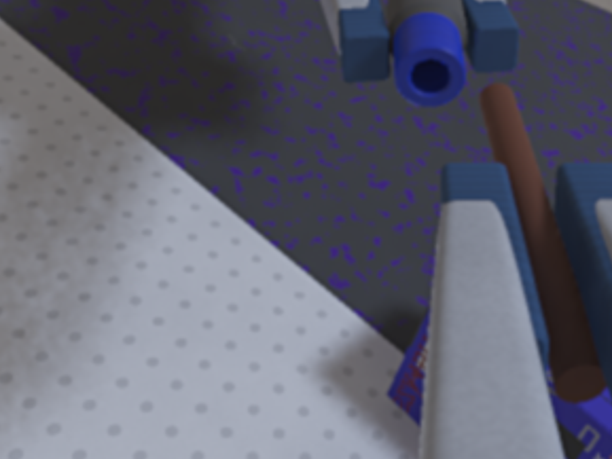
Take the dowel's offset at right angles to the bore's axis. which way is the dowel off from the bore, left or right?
right
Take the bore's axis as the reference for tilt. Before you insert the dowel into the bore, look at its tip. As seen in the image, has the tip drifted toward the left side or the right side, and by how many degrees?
The left side, 3 degrees
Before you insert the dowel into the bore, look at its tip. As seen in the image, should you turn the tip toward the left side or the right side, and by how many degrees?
The right side, 3 degrees
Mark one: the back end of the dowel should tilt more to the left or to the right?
left
